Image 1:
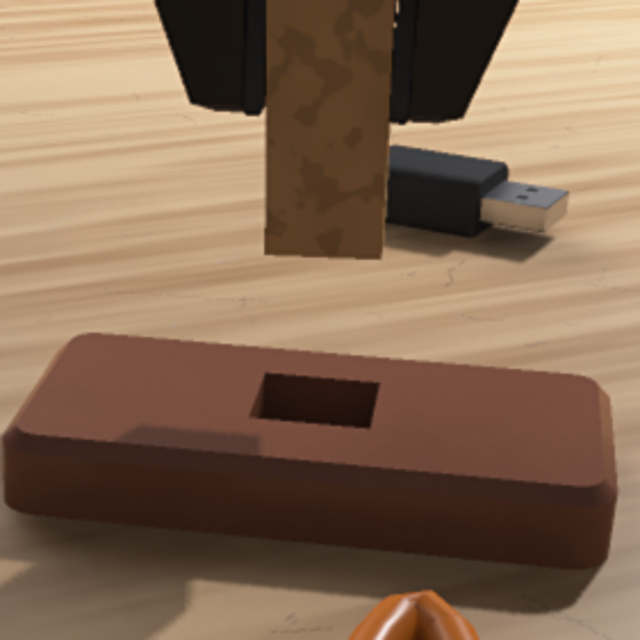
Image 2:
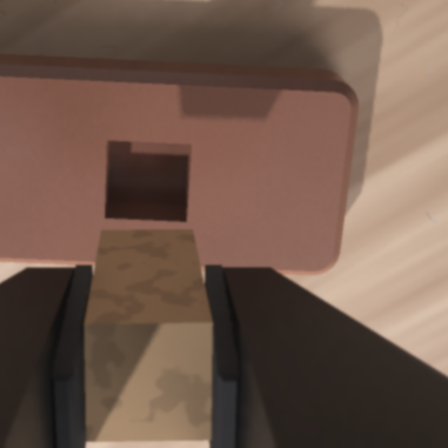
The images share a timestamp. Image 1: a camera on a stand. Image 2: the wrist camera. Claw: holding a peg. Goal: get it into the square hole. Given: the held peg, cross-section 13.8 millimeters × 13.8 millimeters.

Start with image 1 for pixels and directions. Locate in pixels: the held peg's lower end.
(326, 232)
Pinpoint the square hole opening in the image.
(316, 399)
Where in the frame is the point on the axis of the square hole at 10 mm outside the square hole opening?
(320, 323)
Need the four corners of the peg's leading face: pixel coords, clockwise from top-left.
(274, 206), (386, 211), (381, 260), (264, 255)
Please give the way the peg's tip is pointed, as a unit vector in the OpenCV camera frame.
[0.01, 0.82, 0.58]
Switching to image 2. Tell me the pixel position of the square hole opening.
(147, 181)
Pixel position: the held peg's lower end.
(147, 273)
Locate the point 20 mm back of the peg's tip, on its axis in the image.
(148, 333)
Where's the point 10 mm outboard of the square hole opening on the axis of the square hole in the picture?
(146, 205)
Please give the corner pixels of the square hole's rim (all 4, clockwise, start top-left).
(106, 140), (191, 144), (186, 222), (104, 218)
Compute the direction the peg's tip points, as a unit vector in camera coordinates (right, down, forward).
[-0.02, -0.15, 0.99]
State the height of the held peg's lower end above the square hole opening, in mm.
18.9
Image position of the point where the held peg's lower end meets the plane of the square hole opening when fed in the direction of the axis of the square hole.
(149, 220)
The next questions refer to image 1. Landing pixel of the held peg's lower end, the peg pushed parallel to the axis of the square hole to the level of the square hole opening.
(317, 377)
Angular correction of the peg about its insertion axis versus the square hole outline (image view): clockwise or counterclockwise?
clockwise
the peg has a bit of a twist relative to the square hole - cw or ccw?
ccw
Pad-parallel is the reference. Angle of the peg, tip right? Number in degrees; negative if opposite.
1
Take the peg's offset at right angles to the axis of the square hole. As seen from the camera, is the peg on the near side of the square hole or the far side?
far
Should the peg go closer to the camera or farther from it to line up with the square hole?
Closer
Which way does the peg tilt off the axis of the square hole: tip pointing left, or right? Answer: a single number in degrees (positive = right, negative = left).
2
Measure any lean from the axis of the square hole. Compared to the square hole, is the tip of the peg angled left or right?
Right.
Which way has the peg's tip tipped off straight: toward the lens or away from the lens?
Away from the lens, by 7°.
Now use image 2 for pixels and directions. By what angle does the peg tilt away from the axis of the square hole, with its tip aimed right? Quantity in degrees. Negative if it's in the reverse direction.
-1
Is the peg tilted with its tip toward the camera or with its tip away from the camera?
It's tilted 7° with its tip away from the camera.
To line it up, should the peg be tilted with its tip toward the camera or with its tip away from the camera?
Tilt it 7° with its tip toward the camera.
